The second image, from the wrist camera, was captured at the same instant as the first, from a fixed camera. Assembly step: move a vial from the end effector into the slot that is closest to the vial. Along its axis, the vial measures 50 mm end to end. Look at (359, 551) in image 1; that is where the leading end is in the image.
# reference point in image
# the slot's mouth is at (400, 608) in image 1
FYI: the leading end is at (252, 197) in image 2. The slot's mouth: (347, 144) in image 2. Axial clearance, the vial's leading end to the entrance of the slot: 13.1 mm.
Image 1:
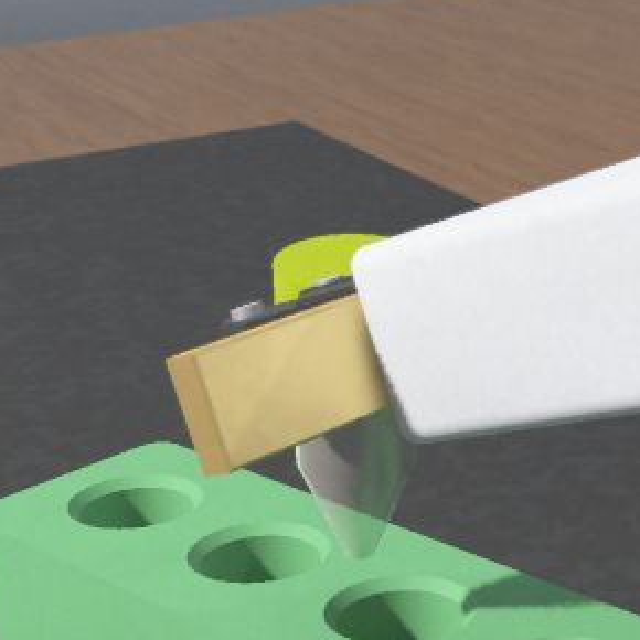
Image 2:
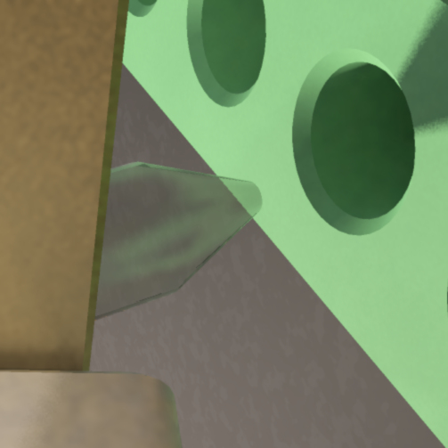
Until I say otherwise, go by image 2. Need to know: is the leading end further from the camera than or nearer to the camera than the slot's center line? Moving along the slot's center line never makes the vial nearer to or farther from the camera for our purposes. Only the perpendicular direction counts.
further
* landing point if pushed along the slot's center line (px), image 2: (327, 181)
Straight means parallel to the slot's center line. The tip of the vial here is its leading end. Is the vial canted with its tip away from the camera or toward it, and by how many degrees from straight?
Tip away from the camera, 3°
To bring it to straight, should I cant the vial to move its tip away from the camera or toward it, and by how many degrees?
Tip toward the camera, 3°
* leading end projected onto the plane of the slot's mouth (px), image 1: (365, 622)
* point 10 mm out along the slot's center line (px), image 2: (286, 156)
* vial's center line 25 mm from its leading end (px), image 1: (354, 414)
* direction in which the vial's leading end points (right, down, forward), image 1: [-0.01, 0.83, 0.56]
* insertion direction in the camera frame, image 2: [0.94, -0.23, 0.26]
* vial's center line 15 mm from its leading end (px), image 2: (163, 225)
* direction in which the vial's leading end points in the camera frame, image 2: [0.91, -0.31, 0.29]
